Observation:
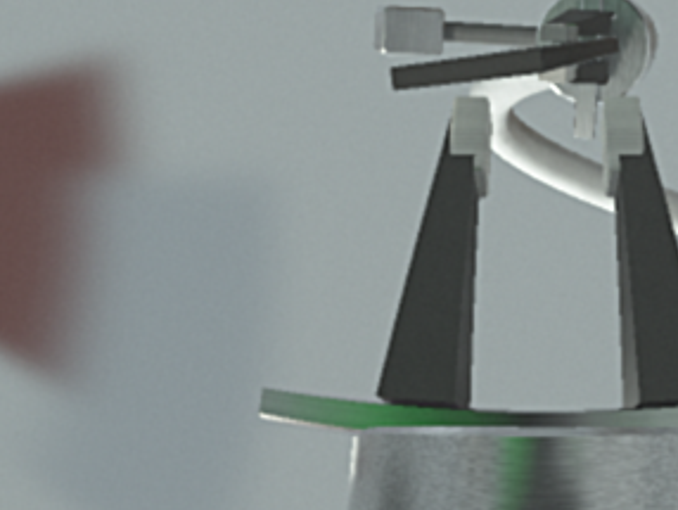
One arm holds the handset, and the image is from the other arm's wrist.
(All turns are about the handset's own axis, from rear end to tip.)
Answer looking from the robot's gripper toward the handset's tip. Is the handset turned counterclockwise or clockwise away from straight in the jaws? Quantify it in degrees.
Clockwise, 12°

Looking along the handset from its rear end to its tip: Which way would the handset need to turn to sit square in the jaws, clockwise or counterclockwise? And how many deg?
Counterclockwise, 12°

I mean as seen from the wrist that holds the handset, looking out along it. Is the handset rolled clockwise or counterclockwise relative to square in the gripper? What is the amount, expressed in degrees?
Clockwise, 12°

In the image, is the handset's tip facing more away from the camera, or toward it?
Toward

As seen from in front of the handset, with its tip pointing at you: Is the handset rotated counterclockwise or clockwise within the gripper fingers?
Counterclockwise
